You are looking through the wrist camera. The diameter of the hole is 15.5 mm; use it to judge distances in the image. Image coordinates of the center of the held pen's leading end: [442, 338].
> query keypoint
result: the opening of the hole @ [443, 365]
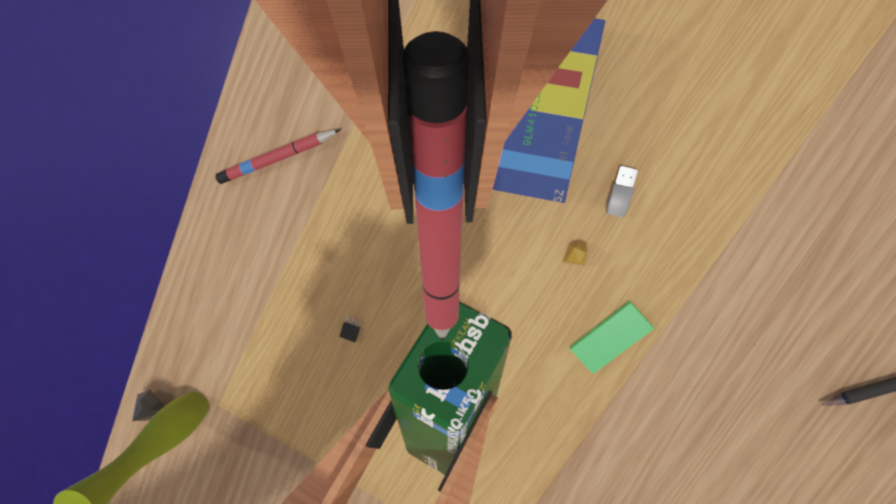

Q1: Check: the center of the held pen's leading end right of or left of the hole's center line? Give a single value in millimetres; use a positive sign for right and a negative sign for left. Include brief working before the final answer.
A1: Leading end at [442, 338], hole at [443, 365]
Gap along the axis ≈ 7.3 mm
Pushed straight in, it lands at [442, 347]
Its miss has a component of 0.1 px left
Scale that way ≈ 3.27 px/mm
Offset = 0.1 / 3.27 = 0.0 mm
Final answer: 0.0

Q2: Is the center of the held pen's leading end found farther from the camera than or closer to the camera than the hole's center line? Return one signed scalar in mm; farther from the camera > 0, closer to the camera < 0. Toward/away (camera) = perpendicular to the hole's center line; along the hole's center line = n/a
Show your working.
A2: Leading end at [442, 338], hole at [443, 365]
Gap along the axis ≈ 7.3 mm
Pushed straight in, it lands at [442, 347]
Its miss has a component of 17.4 px farther from the camera
Scale that way ≈ 3.12 px/mm
Offset = 17.4 / 3.12 = 5.6 mm
Final answer: 5.6

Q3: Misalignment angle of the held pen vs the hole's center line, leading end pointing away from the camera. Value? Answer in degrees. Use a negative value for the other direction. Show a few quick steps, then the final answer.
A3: If it were straight, the held pen would be seen about 22° from end-on
It's seen about 21° from end-on
Its back end leans 22 - 21 = 1° closer to the camera, so its leading end points farther from the camera
Final answer: 1

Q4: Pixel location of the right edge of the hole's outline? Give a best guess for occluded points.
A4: [468, 364]

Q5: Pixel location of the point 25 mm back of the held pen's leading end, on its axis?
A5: [441, 303]

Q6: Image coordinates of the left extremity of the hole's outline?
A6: [417, 365]

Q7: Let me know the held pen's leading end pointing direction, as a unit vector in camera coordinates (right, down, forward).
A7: [0.00, 0.50, 0.86]

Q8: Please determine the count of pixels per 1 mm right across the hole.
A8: 3.3

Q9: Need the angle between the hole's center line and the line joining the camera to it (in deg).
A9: 19

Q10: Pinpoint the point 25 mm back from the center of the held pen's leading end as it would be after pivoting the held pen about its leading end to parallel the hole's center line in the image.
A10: [441, 302]
